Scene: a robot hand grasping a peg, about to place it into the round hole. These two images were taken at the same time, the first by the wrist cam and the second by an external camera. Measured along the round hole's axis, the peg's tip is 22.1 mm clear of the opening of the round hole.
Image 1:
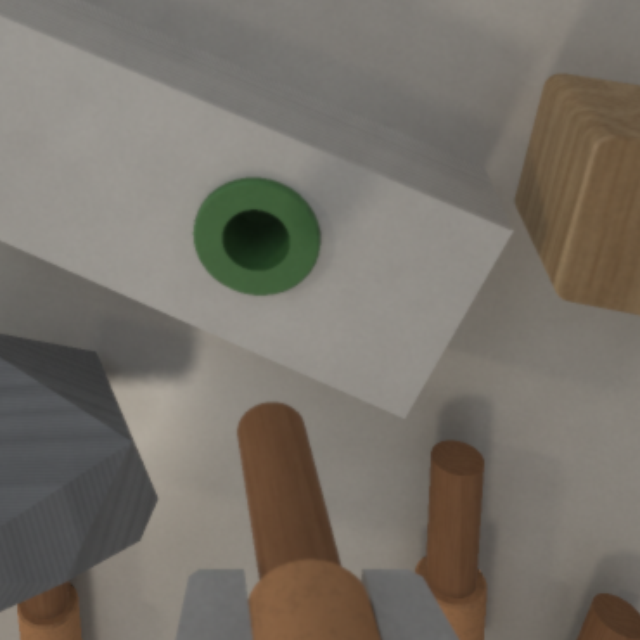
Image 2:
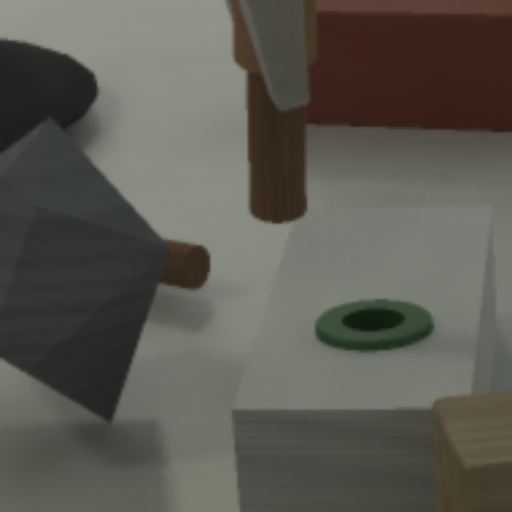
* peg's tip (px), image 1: x=271, y=431
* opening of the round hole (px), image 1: x=255, y=240
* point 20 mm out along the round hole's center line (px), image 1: x=245, y=315
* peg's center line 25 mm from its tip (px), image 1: x=305, y=599
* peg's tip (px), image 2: x=278, y=209
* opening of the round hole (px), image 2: x=373, y=319
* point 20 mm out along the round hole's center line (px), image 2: x=366, y=201
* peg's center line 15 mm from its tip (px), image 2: x=276, y=123
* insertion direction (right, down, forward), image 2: [0.09, 0.95, 0.31]
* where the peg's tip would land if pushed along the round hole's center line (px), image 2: x=287, y=341
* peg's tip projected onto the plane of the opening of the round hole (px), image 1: x=278, y=332
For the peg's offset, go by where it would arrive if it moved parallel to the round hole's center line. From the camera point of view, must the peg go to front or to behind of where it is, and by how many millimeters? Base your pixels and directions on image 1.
To front, 15 mm
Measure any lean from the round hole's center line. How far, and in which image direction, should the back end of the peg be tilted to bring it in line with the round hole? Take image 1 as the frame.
11° to the left
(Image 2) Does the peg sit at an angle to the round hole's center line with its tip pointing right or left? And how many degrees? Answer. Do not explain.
left, 3°
